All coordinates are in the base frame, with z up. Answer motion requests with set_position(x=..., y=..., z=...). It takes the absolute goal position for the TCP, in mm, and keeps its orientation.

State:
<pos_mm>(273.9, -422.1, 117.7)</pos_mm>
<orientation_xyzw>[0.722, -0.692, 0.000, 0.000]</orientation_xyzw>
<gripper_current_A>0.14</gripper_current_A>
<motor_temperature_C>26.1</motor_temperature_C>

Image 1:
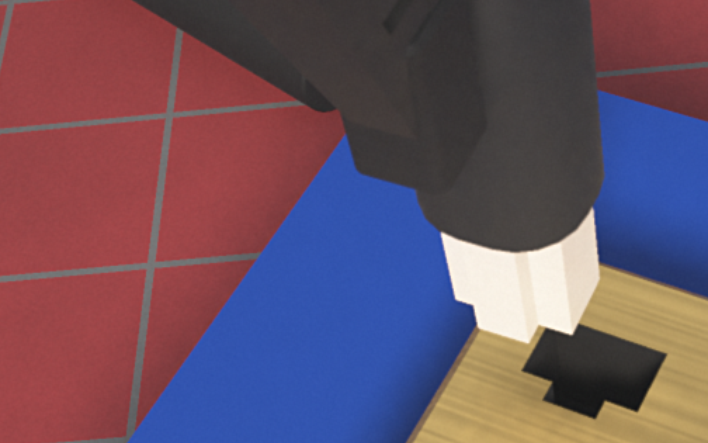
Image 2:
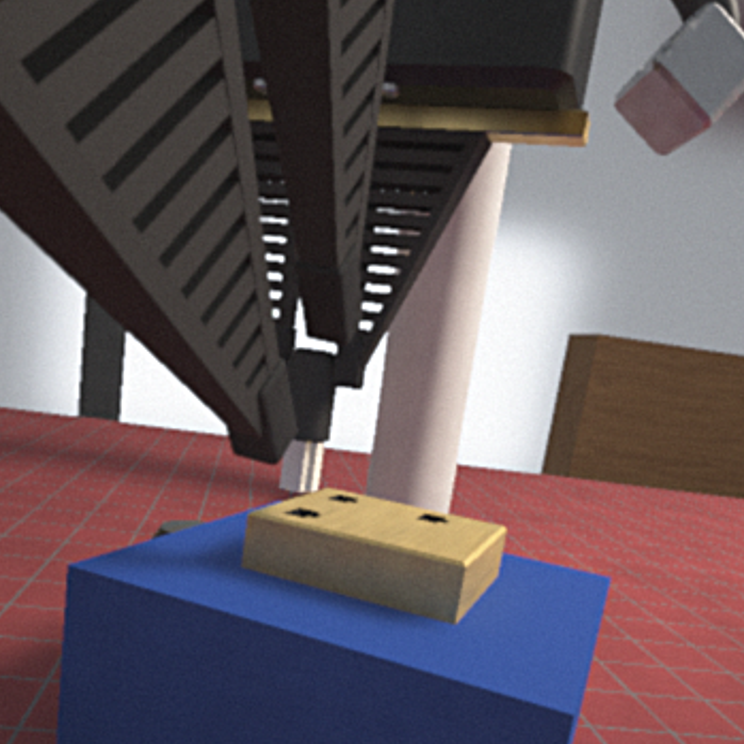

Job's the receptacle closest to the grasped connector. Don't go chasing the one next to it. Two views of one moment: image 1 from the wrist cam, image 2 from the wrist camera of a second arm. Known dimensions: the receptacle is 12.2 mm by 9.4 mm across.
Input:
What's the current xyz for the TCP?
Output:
(273.9, -422.1, 117.7)

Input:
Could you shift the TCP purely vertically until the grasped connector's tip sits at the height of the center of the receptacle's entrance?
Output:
set_position(x=273.9, y=-422.1, z=109.1)
